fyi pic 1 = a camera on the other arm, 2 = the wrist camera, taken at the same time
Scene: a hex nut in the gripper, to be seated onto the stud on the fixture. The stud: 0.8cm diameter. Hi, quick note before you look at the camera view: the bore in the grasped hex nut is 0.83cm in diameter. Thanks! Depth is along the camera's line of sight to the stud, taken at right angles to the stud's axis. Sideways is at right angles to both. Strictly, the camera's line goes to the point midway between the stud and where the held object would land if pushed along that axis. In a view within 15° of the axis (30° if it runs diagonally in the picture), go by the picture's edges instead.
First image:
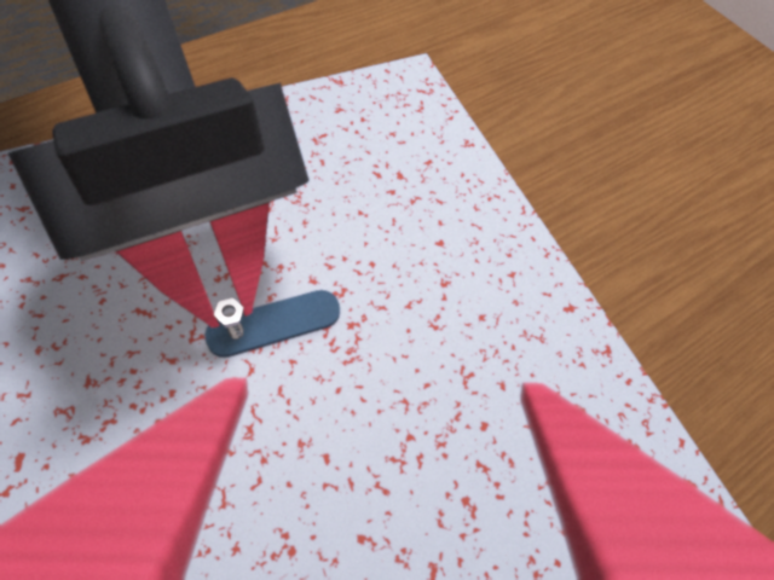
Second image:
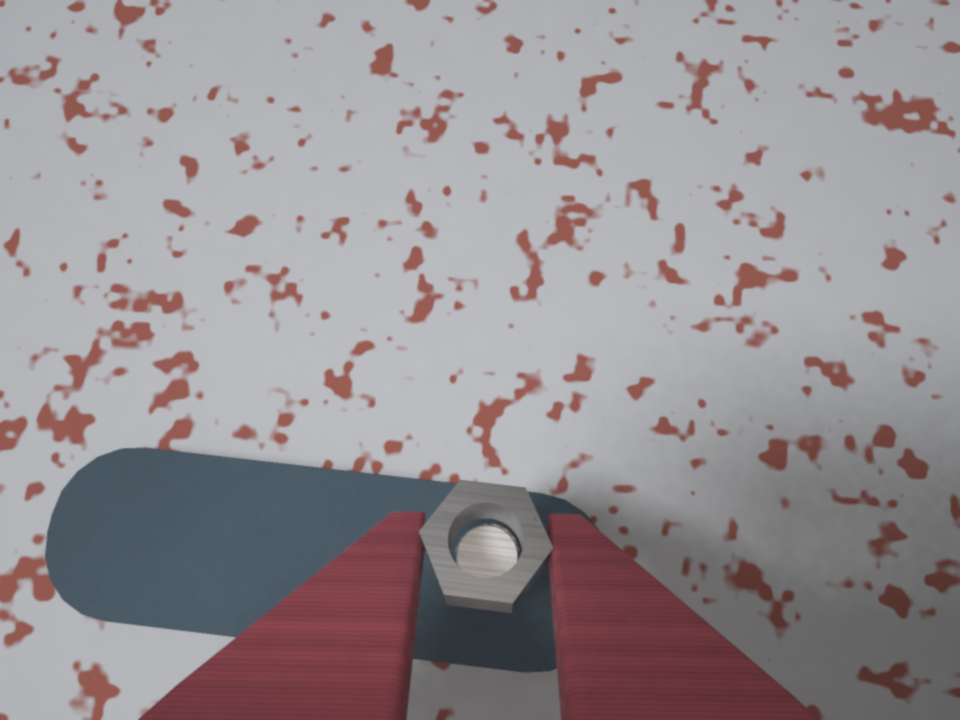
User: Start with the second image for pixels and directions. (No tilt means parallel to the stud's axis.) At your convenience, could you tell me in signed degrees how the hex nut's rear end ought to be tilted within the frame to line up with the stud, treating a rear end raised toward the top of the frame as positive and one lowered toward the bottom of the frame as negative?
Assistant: -8°
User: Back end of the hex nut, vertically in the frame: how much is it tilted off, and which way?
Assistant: 8°, up
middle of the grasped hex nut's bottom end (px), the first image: [230, 315]
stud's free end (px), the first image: [231, 318]
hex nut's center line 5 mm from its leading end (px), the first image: [229, 312]
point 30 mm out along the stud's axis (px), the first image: [221, 292]
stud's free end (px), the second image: [487, 556]
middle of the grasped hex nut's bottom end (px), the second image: [486, 553]
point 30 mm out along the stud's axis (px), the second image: [488, 527]
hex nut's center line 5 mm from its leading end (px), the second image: [485, 543]
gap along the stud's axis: 4.0 mm
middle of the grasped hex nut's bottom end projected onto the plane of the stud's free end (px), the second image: [486, 556]
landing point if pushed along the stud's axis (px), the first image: [231, 318]
